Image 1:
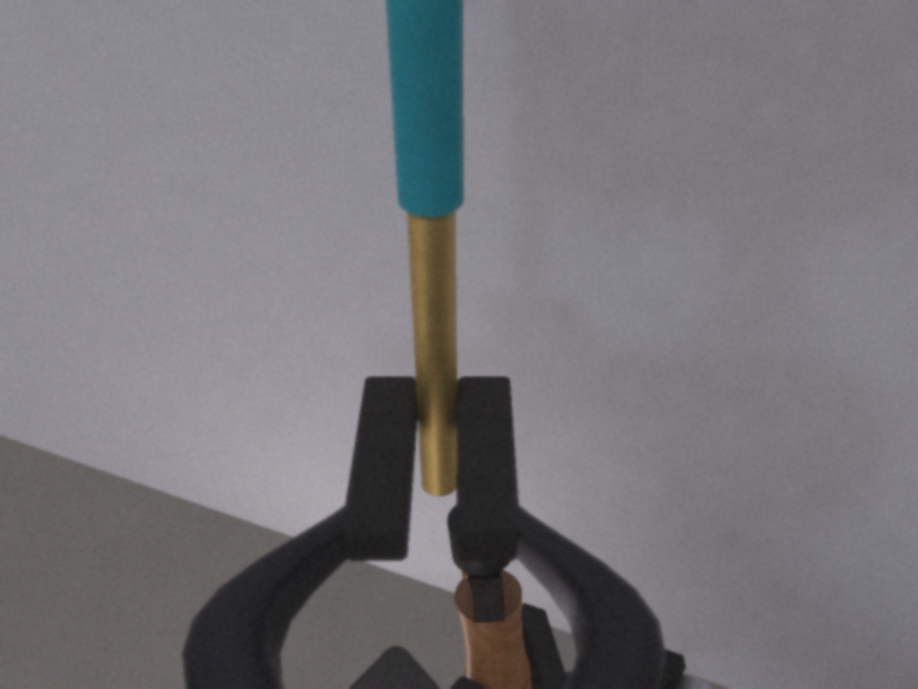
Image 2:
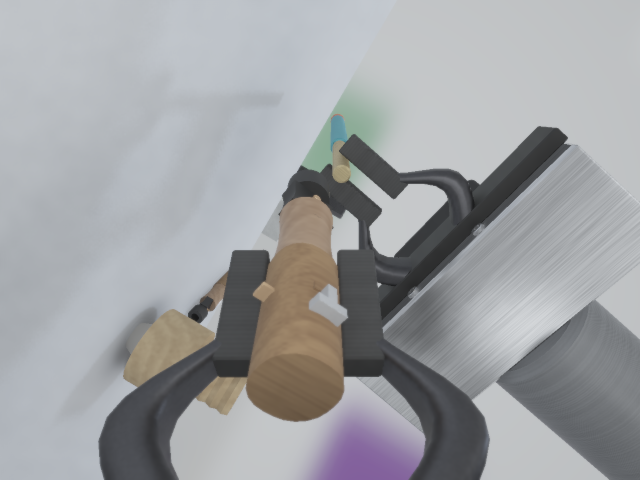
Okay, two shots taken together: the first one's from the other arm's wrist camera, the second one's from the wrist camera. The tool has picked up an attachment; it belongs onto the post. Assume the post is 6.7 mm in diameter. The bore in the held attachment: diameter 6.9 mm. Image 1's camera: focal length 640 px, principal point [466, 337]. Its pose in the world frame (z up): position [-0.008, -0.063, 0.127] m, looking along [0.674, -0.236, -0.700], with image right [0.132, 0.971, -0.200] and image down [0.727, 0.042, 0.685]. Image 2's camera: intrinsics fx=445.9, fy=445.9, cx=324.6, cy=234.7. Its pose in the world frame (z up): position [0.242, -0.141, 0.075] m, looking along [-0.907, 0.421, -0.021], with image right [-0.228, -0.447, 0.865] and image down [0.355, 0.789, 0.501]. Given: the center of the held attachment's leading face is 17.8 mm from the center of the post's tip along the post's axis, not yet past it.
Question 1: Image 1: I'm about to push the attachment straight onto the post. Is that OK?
Not yet. Tilt the attachment's back end 6° left and 6° farther from the camera, pivoting on its leading end. Shift the attachment 7.5 mm left and 8.3 mm closer to the camera. Then slide it straight on.
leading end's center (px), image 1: [479, 516]
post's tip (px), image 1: [439, 485]
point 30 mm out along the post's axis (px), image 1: [443, 589]
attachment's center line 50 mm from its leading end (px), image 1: [497, 675]
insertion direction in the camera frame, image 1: [0.00, -0.84, -0.55]
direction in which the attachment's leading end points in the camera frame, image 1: [-0.10, -0.89, -0.45]
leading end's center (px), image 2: [308, 188]
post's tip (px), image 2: [341, 174]
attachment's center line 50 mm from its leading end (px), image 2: [302, 279]
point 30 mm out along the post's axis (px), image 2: [343, 198]
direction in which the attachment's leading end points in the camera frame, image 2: [-0.01, -0.50, 0.87]
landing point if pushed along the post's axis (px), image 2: [310, 175]
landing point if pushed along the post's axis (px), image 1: [480, 452]
